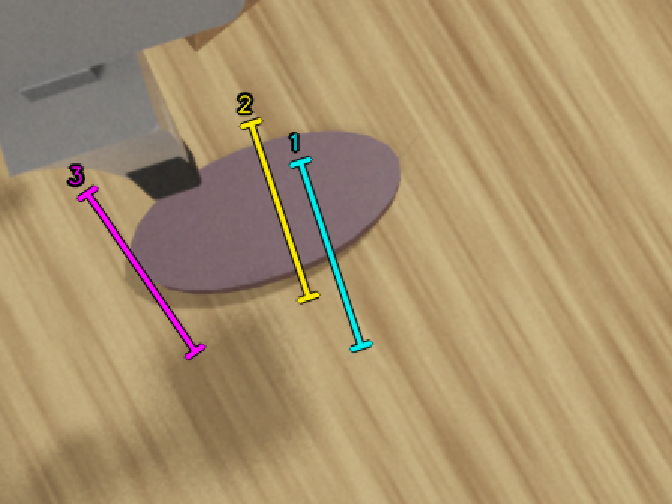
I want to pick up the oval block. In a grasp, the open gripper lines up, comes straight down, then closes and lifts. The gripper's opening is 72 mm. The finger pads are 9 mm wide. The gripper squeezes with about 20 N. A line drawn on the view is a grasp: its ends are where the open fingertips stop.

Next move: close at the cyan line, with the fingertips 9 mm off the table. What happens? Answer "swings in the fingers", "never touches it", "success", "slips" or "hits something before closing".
hits something before closing
